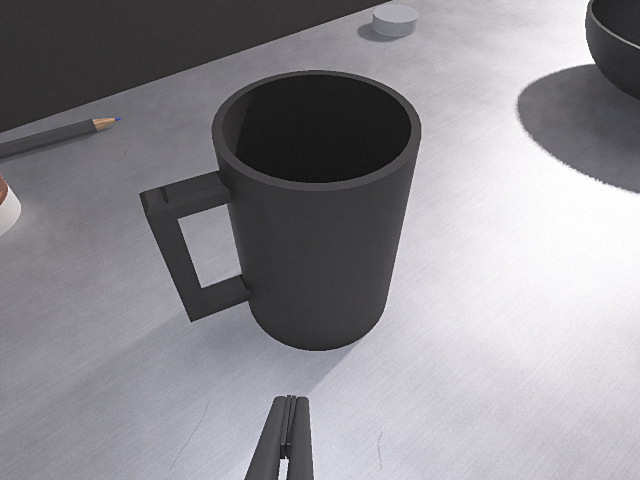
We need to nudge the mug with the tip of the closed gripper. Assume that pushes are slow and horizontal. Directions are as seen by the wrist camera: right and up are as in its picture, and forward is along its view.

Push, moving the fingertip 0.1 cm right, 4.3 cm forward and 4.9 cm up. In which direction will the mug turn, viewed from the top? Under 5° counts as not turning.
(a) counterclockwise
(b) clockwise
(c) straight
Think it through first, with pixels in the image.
The push goes from (291, 401) to (301, 229).
In the image, it goes mostly up.
The center of mass is at (303, 234). Projected to the push's height, it's at (302, 200).
The push's line passes through the center of mass.
Pushing up, through the center of mass, slides it with almost no turn.
Answer: c

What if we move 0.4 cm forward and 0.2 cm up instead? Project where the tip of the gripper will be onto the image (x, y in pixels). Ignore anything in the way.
(292, 390)

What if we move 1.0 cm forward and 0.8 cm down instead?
(293, 416)
